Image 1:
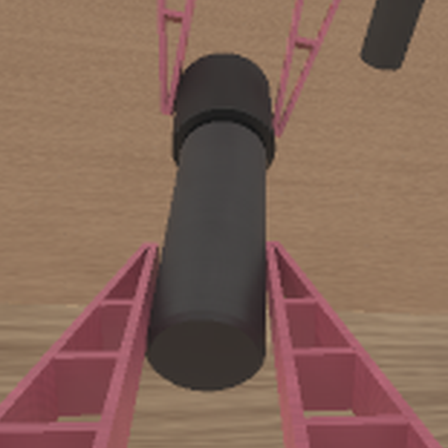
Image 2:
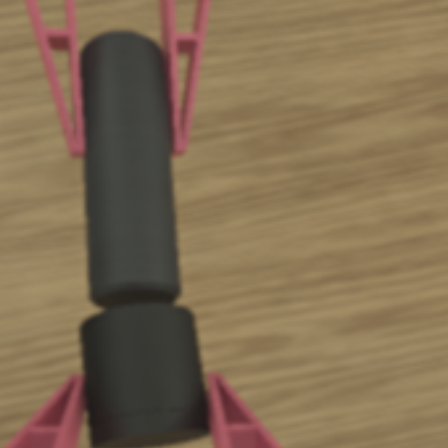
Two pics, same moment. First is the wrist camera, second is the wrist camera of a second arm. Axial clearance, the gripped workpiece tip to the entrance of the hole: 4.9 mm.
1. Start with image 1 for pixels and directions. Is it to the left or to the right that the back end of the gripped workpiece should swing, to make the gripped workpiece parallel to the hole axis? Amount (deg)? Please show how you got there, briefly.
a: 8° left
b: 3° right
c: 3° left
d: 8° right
Tip at (223, 156)
50 mm back along its center line: (211, 285)
If it were straight, that would be at (223, 296)
The difference has a component of 12.4 px to the left
At about 4.71 px/mm, that's 12.4 / 4.71 = 2.6 mm
Its back end leans asin(2.6 / 50) = 3° that way, so its tip points to the right
Answer: b
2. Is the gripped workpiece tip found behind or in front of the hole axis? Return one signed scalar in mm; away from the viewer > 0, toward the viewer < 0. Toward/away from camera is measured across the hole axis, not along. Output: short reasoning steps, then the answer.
Image 1: tip at (223, 156), hole at (223, 151)
Image 2: tip at (135, 301), hole at (137, 322)
Let g be the gap along the axis, d the offset away from image 1's camera, and s the offset to the right in image 1
s ≈ 0.0 mm
In image 1 it looks 1.4 mm out along the axis: 0.6 g + 0.8 d = 1.4
In image 2 it looks 5.2 mm out along the axis: 0.95 g - 0.3 d + 0.05 s = 5.2
Solving: g = 4.9 mm, d = -1.9 mm
Answer: -1.9
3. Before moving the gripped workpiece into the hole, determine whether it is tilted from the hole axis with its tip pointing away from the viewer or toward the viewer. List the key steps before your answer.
If it were straight, the gripped workpiece would be seen about 37° from end-on
It's seen about 33° from end-on
Its back end leans 37 - 33 = 4° toward the viewer, so its tip points away from the viewer
Answer: Away
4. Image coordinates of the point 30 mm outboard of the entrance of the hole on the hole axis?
(223, 224)
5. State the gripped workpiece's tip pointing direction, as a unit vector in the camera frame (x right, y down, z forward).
[0.01, -0.60, 0.80]
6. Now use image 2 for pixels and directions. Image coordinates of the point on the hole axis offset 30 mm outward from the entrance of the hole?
(123, 213)
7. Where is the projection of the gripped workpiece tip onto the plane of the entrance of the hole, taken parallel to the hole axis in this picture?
(137, 320)
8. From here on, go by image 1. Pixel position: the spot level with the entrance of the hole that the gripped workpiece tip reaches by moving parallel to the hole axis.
(223, 145)
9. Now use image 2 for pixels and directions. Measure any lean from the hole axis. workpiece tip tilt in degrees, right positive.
-4
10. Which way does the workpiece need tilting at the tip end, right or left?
Right
